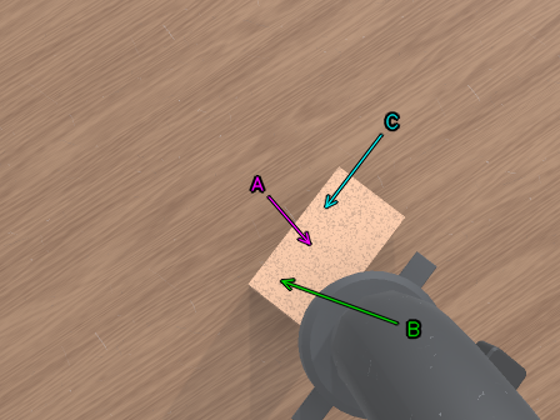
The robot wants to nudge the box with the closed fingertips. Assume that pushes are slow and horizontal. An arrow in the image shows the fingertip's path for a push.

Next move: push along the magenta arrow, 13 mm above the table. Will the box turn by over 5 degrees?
No
